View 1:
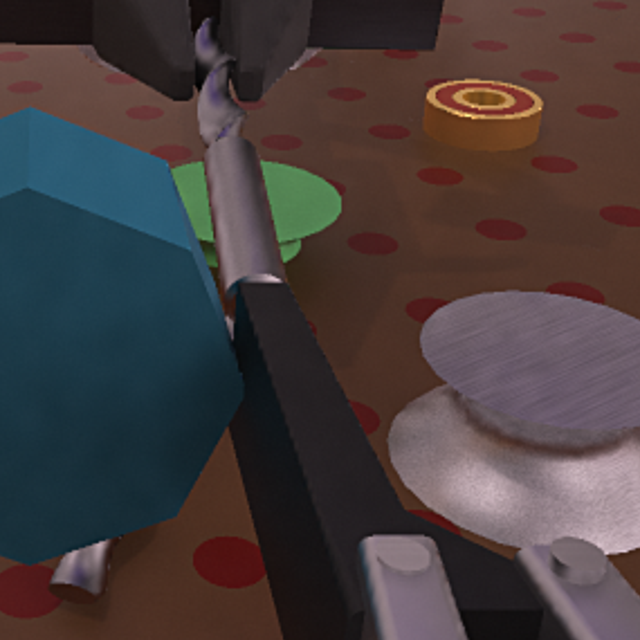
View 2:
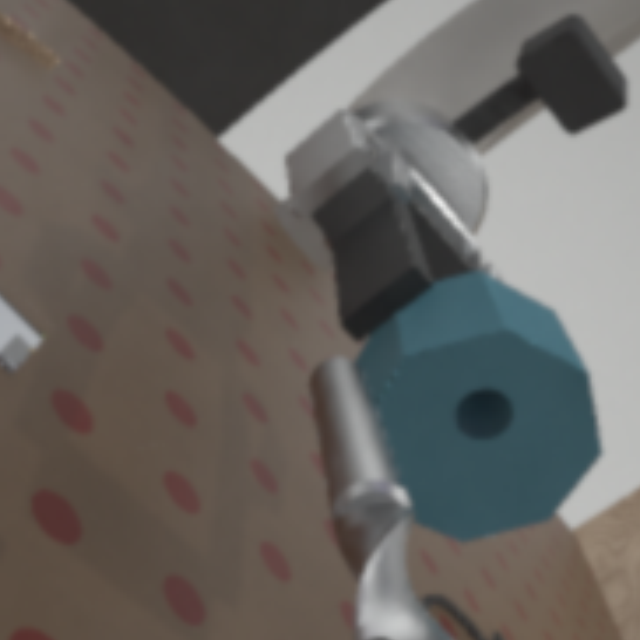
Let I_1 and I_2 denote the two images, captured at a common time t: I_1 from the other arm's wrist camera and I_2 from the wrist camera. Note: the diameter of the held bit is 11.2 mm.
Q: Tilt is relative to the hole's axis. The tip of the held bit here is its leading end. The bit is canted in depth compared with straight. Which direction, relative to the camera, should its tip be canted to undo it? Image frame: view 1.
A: Toward the camera
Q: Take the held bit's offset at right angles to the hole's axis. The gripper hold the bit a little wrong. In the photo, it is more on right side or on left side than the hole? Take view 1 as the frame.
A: Right side
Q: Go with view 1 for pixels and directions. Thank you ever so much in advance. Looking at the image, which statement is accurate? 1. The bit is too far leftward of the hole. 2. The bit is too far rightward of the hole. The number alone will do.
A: 2
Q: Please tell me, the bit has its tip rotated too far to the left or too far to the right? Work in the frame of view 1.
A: Too far to the left.
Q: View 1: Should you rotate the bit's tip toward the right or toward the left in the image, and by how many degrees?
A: Toward the right, 4.5°
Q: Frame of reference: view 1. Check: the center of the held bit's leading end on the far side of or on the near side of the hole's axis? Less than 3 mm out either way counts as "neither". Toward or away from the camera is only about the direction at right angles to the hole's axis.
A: far side
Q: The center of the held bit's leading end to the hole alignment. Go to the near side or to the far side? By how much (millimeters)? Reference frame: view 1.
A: 21.5 mm to the near side
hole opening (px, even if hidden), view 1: (72, 255)
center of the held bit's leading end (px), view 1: (257, 305)
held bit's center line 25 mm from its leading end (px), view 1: (243, 225)
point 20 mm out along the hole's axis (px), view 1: (69, 205)
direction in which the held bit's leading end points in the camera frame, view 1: [-0.04, 0.54, -0.84]
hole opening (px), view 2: (484, 414)
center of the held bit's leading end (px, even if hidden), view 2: (337, 382)
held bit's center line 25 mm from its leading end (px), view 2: (352, 438)
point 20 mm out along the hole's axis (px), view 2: (499, 469)
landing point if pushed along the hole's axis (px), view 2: (336, 354)
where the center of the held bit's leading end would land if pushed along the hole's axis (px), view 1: (269, 339)
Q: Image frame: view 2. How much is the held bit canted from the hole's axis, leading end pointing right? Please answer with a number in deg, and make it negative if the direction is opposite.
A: -6.3
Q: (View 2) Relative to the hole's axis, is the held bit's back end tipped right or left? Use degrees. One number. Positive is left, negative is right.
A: -6.3
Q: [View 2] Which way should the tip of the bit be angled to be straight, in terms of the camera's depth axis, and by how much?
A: Toward the camera, 6.5°
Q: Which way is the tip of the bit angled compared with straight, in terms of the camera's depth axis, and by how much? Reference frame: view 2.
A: Away from the camera, 6.5°
